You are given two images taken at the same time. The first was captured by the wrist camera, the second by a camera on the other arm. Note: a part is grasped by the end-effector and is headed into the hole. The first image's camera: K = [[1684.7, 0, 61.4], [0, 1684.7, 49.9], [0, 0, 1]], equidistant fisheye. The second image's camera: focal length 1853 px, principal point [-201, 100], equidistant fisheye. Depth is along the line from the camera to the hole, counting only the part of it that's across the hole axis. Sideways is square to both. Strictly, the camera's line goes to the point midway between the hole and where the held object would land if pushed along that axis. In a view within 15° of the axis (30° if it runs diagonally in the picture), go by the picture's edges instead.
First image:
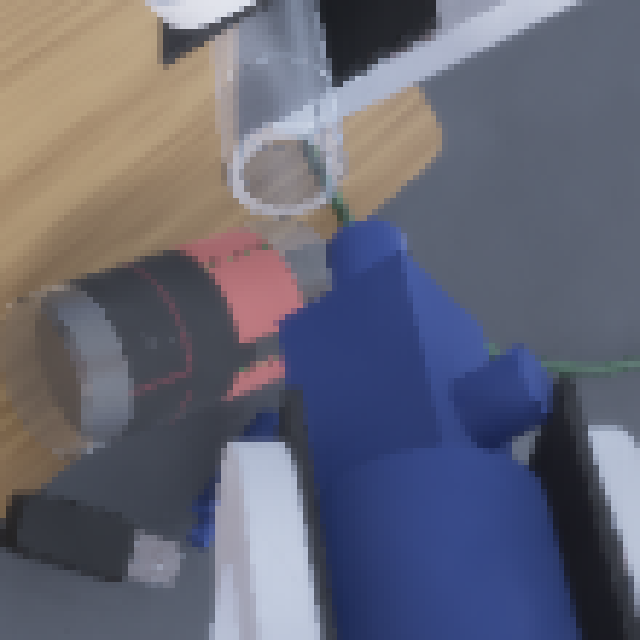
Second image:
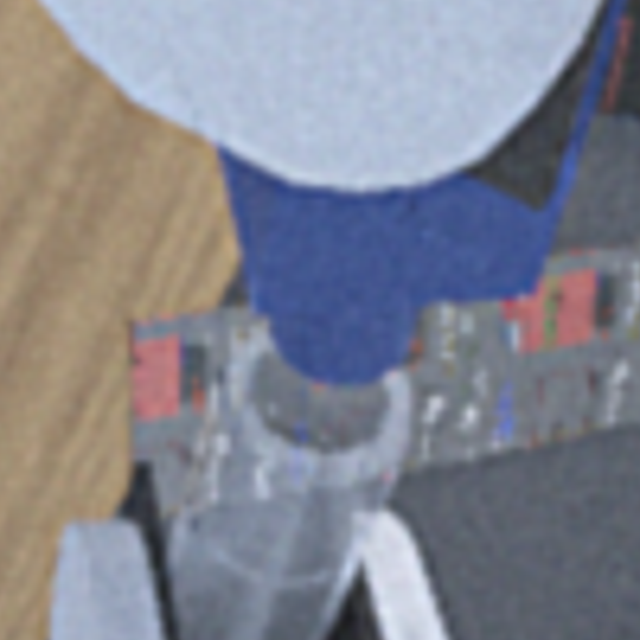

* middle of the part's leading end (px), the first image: [365, 247]
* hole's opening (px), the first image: [285, 173]
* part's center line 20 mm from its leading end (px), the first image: [406, 456]
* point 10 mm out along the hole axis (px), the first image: [297, 256]
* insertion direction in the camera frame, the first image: [0.02, -0.58, 0.82]
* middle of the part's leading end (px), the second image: [338, 333]
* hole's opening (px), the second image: [319, 393]
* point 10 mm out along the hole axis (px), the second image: [365, 256]
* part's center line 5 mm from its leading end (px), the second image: [356, 253]
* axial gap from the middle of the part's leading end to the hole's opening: 1.04 cm
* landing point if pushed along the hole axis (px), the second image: [289, 474]
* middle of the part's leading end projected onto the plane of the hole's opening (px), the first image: [349, 160]

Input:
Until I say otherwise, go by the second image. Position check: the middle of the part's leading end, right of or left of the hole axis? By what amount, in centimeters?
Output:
0.01 cm left

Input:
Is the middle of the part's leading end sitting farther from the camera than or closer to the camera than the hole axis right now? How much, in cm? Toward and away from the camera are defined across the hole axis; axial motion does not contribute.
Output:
0.52 cm closer

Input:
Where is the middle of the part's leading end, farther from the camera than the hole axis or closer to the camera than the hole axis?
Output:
closer

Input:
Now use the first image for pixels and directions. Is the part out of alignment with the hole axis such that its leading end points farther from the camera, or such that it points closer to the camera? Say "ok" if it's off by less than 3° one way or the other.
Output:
closer

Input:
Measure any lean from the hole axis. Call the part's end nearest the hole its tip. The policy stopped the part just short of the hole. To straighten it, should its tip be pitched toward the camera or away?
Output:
Its tip should be pitched away from the camera.
